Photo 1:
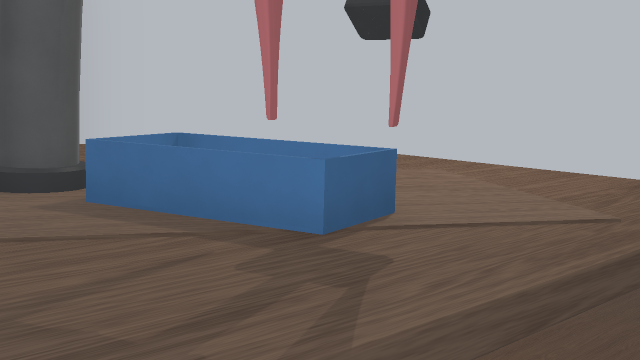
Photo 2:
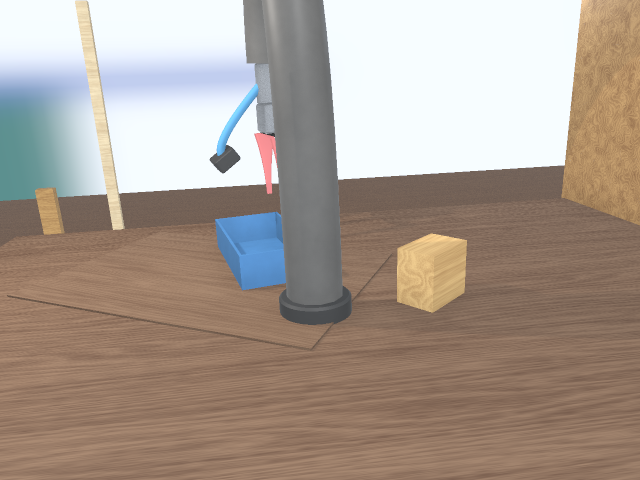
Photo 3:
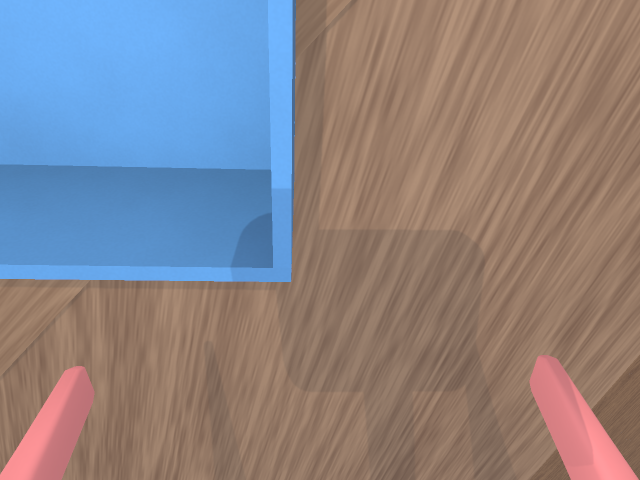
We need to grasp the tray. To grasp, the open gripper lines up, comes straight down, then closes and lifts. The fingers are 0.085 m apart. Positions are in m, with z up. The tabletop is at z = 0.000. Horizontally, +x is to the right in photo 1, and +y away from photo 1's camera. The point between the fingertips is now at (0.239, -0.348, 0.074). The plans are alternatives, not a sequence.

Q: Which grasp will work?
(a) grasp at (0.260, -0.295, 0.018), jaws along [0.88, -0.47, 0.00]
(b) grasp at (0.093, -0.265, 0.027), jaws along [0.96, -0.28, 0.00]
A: (a)
